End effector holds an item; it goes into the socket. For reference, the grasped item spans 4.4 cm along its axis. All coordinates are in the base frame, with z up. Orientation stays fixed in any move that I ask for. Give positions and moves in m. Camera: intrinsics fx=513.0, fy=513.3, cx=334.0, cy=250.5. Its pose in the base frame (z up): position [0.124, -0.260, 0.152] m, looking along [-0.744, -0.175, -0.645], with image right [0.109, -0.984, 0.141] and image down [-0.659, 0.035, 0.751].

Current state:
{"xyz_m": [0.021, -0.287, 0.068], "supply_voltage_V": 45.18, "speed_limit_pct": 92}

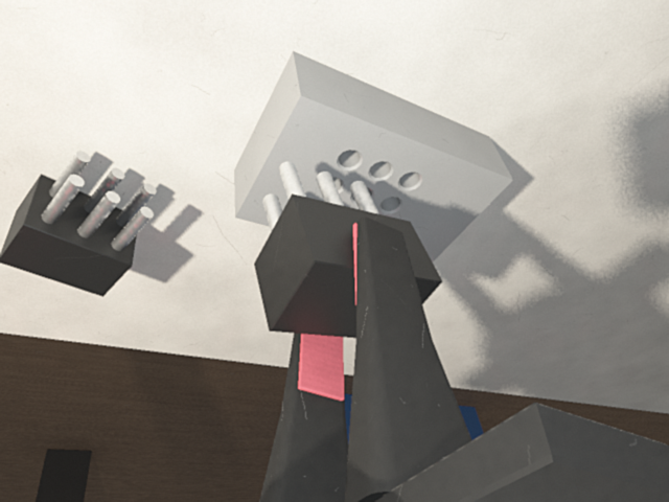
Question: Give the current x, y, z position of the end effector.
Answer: [0.021, -0.287, 0.068]
